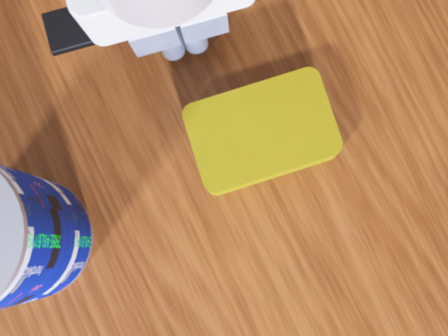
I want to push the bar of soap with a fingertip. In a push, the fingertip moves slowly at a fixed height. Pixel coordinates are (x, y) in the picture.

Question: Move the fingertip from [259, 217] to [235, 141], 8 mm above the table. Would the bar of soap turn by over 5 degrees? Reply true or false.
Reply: true
